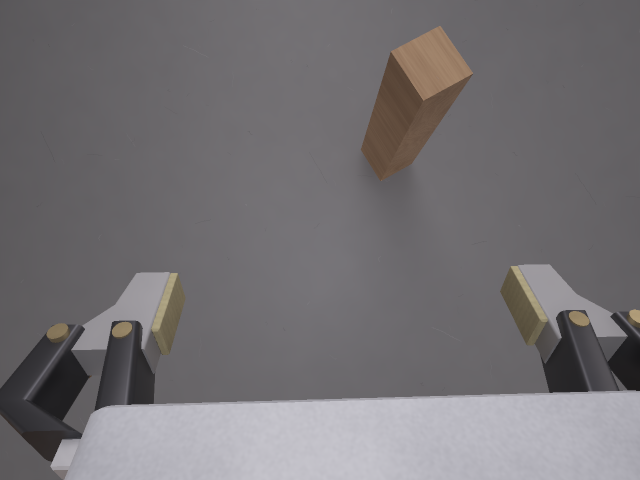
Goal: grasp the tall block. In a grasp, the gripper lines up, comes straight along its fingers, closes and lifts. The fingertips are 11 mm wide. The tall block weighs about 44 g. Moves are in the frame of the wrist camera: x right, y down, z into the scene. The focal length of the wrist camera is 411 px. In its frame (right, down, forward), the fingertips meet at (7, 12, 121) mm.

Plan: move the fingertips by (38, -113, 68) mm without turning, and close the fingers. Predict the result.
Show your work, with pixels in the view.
Open fingertips: (315, 22) and (520, 21)
Their height above the table: 101 mm
Way in: clear.
The fingers overlap it by 20 mm from their tips.
They meet a corner or a slope.
That's too steep for friction to hold.
Answer: It slips out of the fingers as they lift.

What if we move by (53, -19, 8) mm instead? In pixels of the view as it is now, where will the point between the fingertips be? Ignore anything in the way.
(511, 218)

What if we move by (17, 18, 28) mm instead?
(388, 324)
